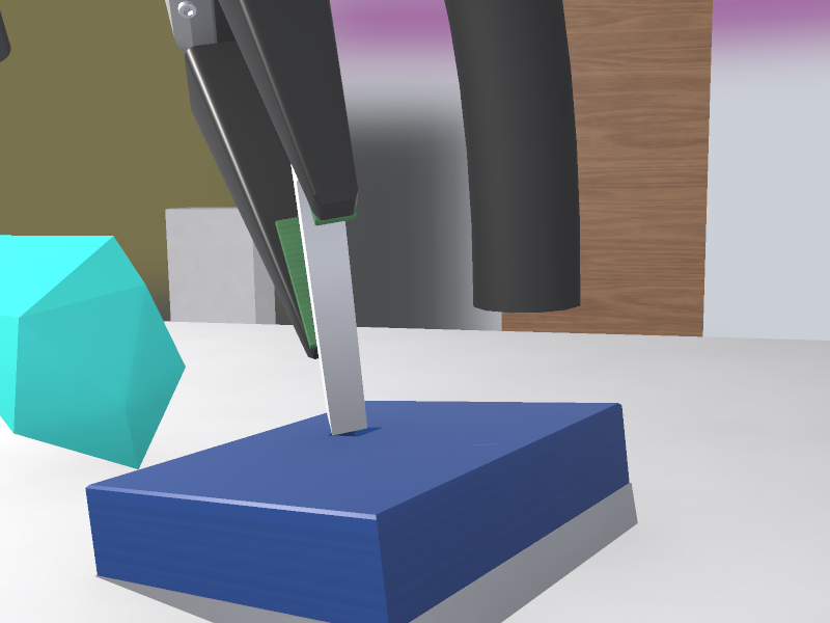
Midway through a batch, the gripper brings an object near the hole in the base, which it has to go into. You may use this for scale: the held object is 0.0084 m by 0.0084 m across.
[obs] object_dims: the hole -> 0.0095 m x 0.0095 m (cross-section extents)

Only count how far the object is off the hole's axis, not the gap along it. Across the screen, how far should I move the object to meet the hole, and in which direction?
2 mm to the right
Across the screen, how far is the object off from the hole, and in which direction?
2 mm to the left
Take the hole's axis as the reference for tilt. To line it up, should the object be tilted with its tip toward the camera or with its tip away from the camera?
Tilt it 35° with its tip toward the camera.
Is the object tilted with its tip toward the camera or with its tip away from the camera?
It's tilted 35° with its tip away from the camera.
